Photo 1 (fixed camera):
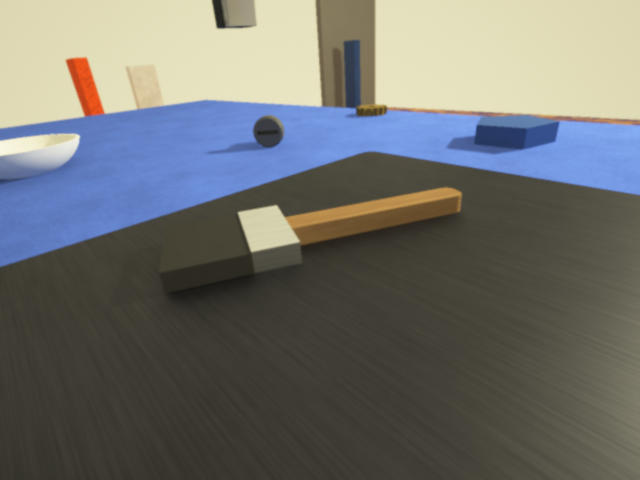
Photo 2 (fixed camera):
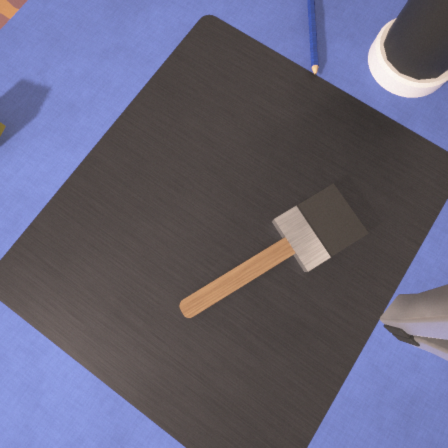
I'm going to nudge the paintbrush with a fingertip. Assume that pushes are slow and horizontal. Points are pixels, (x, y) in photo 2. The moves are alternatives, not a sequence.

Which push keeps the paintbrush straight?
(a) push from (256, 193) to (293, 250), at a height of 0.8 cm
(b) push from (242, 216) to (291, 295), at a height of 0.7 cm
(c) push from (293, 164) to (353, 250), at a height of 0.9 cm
(a)

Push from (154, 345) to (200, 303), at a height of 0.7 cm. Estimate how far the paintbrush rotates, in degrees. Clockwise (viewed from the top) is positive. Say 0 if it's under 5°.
0

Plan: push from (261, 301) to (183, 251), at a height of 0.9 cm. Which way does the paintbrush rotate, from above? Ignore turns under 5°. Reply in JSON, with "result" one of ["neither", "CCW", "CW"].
{"result": "CW"}

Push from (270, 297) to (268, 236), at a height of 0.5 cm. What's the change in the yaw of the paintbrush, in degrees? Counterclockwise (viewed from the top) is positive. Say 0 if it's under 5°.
-29

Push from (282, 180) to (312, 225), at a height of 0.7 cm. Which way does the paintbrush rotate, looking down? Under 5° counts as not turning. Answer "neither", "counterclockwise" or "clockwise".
clockwise

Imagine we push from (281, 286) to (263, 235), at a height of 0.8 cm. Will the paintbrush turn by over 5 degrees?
Yes.

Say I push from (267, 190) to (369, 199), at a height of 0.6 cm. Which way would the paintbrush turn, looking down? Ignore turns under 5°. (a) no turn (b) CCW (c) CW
c
